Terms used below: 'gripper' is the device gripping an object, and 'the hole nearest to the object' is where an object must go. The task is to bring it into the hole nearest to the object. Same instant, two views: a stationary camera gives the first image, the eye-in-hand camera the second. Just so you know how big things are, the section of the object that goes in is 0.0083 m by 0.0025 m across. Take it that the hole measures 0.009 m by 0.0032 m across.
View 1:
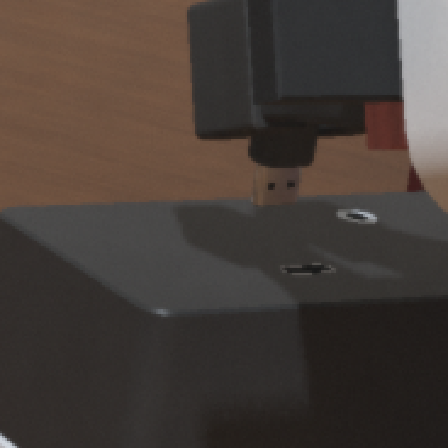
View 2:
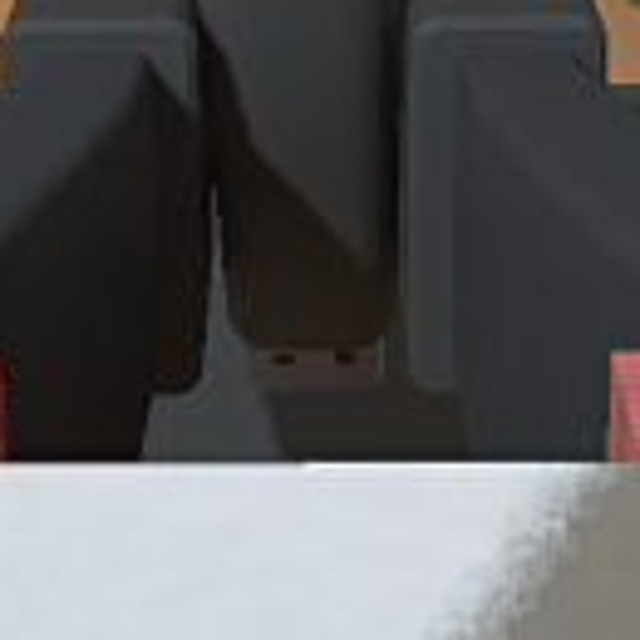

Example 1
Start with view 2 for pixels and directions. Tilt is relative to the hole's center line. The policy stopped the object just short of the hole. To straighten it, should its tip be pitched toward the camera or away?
Its tip should be pitched toward the camera.
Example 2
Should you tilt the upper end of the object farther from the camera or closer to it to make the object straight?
farther
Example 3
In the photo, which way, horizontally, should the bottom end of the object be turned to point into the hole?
Left
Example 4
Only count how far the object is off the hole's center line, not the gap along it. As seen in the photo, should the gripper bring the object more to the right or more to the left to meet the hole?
It should bring it more to the right.
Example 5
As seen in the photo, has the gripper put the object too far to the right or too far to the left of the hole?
It has put it too far to the left.
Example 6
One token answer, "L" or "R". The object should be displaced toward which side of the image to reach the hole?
R
